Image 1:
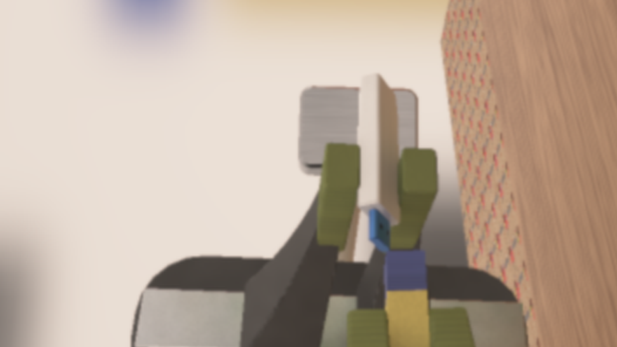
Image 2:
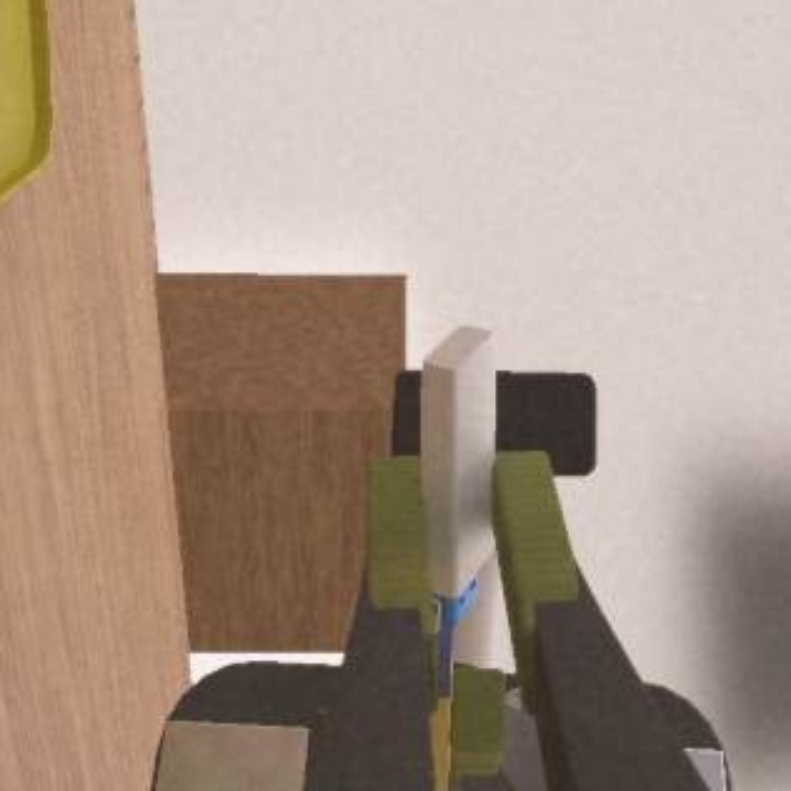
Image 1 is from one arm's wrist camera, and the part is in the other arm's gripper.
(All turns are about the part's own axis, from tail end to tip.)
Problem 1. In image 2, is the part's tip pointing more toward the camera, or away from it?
away

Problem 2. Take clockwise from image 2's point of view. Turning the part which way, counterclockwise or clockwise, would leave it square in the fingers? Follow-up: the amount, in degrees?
counterclockwise, 30 degrees

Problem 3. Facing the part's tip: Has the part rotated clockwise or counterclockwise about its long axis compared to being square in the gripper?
counterclockwise

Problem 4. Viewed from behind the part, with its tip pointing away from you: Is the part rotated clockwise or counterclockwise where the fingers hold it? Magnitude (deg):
clockwise, 30 degrees
